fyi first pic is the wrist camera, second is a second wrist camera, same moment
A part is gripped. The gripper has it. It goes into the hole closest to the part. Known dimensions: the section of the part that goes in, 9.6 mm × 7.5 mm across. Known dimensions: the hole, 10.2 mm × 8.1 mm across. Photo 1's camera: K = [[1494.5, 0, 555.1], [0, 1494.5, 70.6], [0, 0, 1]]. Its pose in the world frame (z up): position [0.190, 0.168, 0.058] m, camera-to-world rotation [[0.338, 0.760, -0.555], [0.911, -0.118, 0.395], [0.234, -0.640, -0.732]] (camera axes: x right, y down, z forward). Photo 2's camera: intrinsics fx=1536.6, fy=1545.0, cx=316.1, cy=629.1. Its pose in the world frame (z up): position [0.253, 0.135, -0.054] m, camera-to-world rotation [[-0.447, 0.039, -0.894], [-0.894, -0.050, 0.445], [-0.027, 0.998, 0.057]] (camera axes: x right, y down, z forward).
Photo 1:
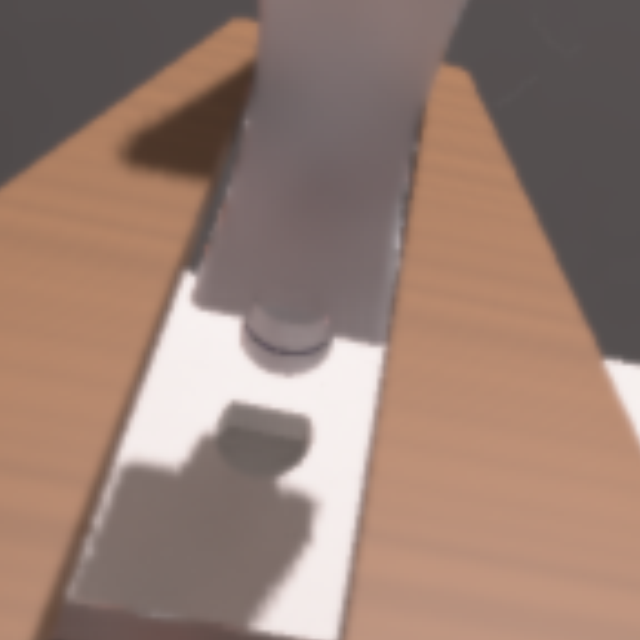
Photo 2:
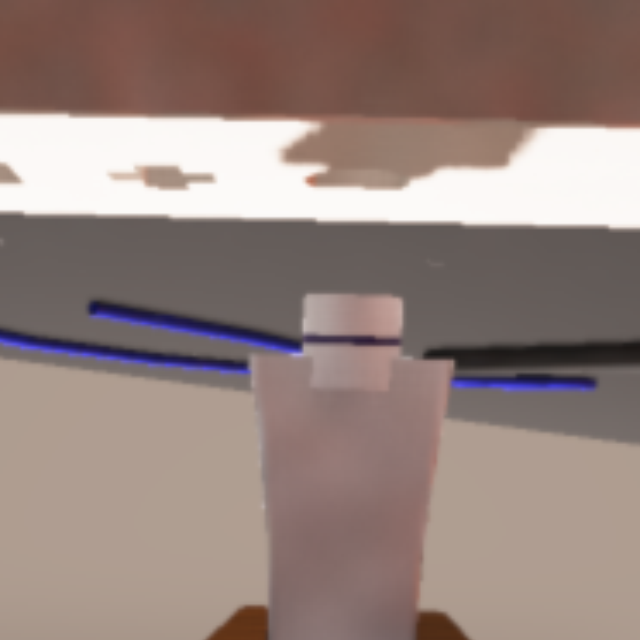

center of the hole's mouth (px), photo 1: (264, 433)
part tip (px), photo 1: (285, 339)
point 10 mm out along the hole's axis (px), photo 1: (273, 386)
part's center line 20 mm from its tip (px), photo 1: (314, 209)
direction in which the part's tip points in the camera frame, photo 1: [-0.25, 0.72, 0.64]
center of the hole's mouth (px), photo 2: (357, 181)
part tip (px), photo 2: (353, 296)
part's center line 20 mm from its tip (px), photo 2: (346, 502)
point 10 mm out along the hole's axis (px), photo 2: (354, 290)
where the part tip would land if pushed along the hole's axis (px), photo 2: (356, 195)
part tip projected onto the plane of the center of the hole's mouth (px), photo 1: (276, 385)
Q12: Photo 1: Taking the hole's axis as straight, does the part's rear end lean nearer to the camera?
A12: no
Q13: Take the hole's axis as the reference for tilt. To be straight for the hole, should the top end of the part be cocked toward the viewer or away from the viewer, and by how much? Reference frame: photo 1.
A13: Toward the viewer, 7°
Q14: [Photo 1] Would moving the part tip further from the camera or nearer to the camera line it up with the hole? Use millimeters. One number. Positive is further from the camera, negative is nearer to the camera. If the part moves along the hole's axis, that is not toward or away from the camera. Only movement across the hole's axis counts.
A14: -6
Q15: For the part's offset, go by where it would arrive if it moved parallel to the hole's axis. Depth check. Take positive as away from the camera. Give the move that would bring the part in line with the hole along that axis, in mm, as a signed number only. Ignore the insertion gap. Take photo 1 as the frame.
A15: -6
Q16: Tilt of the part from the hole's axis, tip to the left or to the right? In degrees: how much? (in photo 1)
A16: 1° left
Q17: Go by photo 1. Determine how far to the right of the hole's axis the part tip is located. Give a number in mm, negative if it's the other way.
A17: 0
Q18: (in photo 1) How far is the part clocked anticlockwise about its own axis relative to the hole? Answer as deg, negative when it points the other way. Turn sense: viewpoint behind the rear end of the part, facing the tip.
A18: 0
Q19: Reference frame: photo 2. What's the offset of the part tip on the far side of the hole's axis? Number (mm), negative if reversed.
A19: 6
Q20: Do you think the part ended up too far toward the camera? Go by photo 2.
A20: No
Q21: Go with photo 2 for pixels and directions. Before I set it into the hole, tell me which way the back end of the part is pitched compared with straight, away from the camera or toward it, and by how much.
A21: Away from the camera by 7°
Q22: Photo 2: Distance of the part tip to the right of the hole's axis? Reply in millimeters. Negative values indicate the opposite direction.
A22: 0
